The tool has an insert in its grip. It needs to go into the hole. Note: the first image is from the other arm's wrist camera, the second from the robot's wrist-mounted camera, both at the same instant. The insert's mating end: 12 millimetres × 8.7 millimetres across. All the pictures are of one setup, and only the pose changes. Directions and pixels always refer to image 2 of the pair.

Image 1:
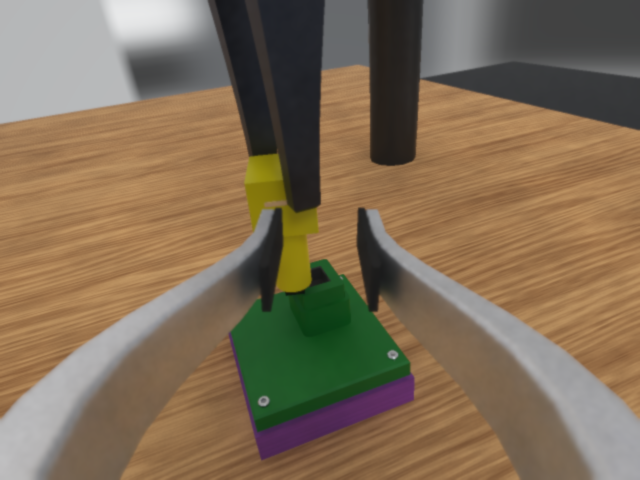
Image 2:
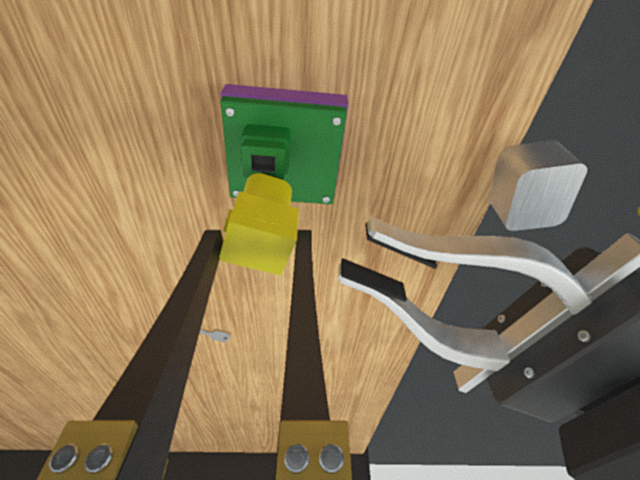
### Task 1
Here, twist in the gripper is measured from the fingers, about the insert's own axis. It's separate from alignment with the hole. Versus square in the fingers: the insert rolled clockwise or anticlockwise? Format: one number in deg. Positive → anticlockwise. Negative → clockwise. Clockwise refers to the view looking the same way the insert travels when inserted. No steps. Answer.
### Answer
-20
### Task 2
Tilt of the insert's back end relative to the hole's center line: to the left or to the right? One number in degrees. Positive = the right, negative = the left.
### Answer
-1
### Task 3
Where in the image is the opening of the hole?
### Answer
[263, 163]

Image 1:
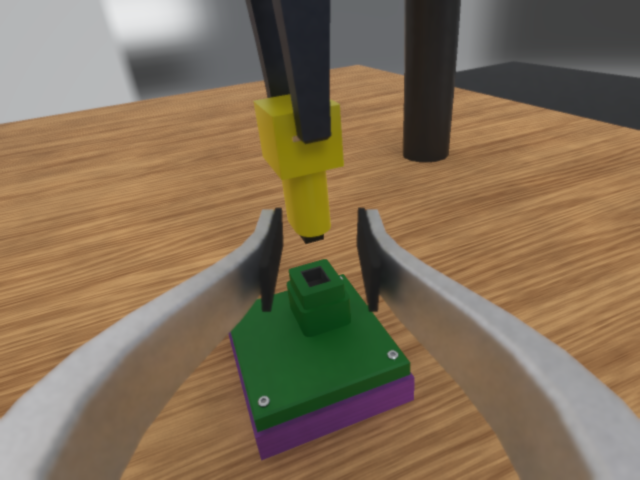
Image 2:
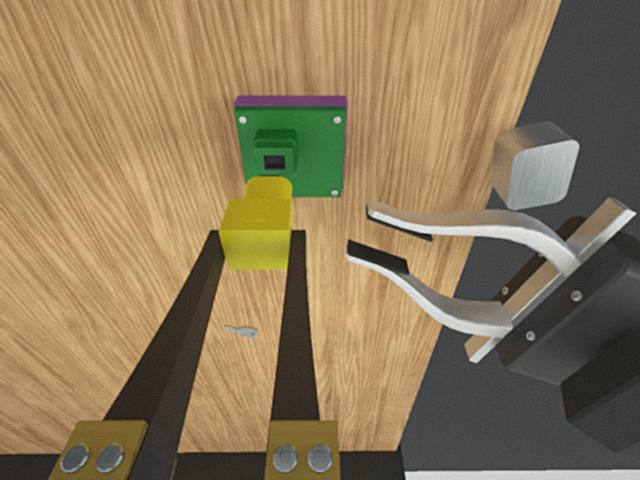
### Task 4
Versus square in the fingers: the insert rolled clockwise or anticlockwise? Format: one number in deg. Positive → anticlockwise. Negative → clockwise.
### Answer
0
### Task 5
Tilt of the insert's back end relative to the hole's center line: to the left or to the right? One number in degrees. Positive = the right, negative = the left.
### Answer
0
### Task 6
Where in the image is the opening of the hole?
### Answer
[274, 162]
